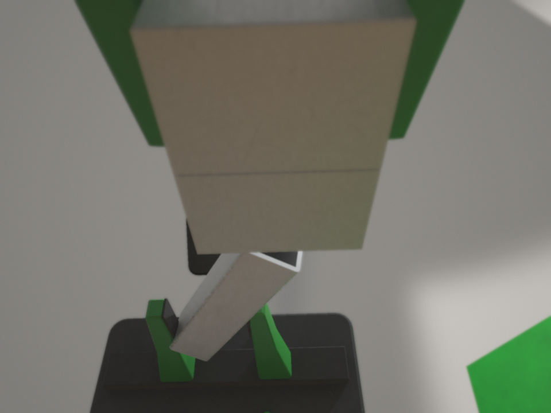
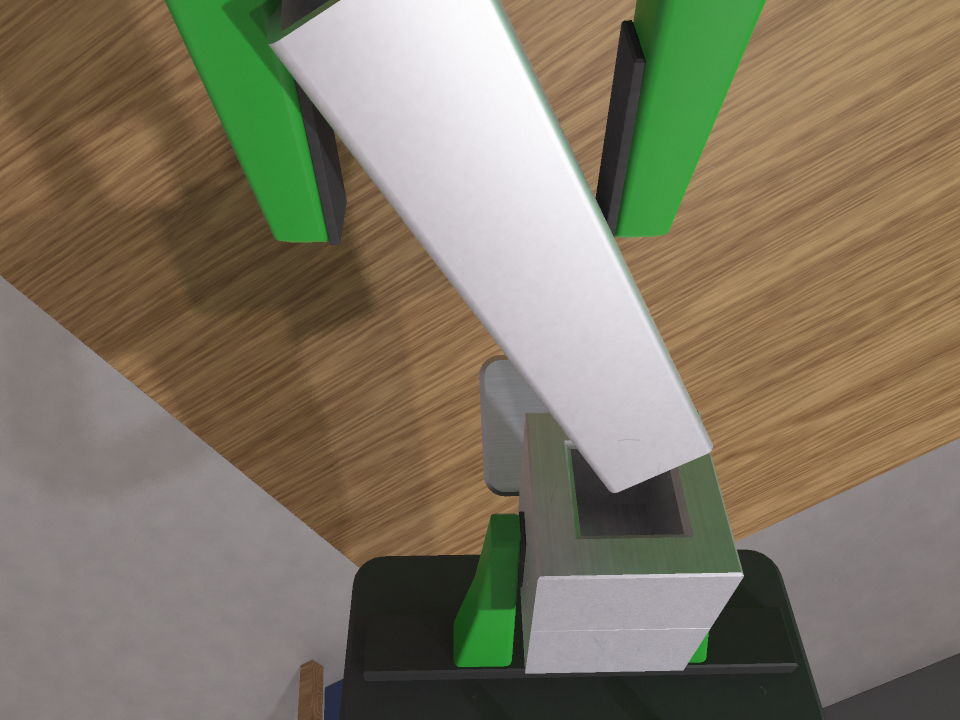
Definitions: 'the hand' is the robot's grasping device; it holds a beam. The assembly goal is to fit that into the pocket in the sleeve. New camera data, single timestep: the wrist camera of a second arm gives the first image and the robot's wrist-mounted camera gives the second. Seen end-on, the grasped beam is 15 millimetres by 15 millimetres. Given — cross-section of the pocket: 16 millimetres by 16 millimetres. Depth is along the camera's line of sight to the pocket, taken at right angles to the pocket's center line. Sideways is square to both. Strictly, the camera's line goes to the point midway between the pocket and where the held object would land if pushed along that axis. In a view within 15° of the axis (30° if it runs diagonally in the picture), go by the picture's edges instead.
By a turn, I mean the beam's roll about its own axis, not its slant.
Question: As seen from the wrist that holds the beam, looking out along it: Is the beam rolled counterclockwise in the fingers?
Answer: Yes
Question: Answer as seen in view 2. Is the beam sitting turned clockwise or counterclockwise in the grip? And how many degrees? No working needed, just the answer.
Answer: Counterclockwise, 11°
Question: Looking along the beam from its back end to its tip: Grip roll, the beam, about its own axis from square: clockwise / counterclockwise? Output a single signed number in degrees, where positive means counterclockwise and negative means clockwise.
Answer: 11
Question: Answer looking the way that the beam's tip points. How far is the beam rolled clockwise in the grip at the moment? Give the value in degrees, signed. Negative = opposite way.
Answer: -11
